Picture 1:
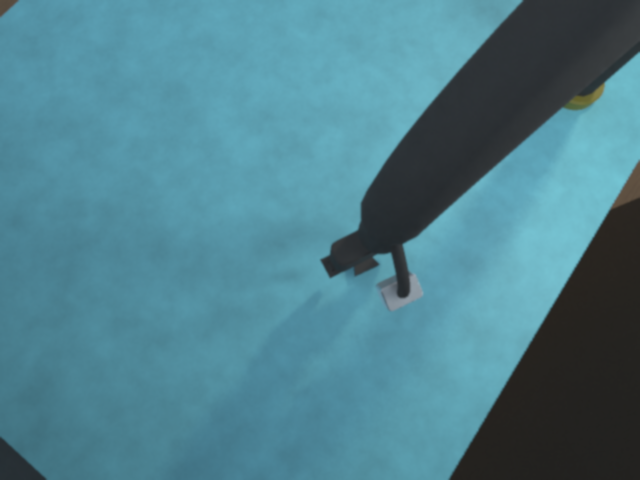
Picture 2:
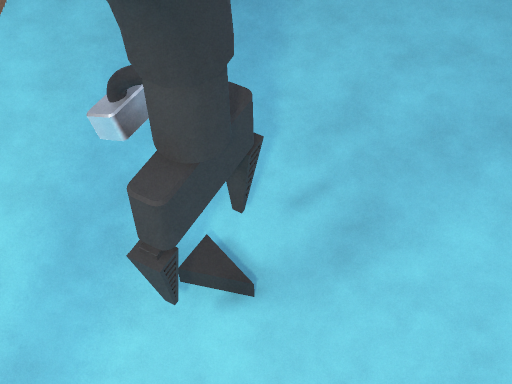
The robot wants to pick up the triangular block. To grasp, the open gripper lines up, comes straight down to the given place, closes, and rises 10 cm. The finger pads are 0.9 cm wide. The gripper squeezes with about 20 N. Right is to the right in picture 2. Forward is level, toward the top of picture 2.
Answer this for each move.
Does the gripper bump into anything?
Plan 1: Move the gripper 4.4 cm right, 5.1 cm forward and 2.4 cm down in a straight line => Yes.
